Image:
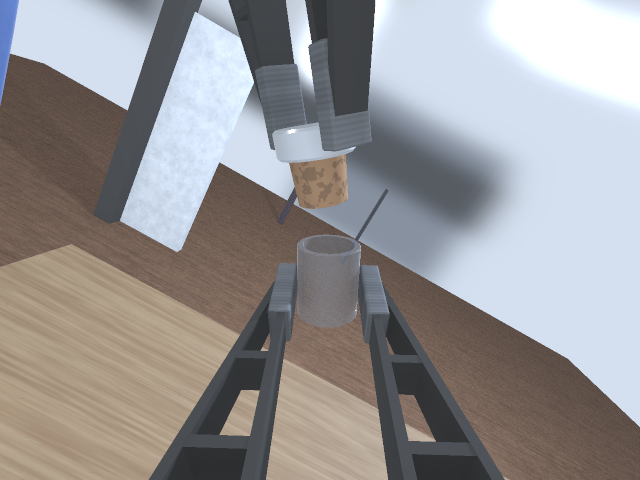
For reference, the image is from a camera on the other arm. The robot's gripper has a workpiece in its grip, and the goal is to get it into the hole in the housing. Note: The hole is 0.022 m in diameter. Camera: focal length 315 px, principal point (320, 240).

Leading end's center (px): (323, 200)
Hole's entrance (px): (328, 244)
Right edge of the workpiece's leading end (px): (347, 197)
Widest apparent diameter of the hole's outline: 52 px
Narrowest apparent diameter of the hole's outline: 18 px
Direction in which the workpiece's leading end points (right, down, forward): [0.15, 0.91, 0.38]
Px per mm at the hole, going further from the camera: 0.8
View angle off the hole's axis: 70°

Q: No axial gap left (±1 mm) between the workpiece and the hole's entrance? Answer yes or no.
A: No
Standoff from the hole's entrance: 18.8 mm
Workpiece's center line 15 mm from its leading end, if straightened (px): (324, 161)
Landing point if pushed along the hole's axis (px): (322, 245)

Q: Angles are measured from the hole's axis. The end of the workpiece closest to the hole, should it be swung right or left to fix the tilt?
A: It should be swung left.

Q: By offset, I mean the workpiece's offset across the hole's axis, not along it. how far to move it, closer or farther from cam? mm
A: farther, 2.0 mm

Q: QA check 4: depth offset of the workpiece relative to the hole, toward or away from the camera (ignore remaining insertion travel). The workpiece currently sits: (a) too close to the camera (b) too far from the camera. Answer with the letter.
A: a

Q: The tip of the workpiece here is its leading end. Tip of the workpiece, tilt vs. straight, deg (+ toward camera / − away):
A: -4°

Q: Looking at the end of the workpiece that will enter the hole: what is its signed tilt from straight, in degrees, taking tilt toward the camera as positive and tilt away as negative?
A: -4°
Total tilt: 10°
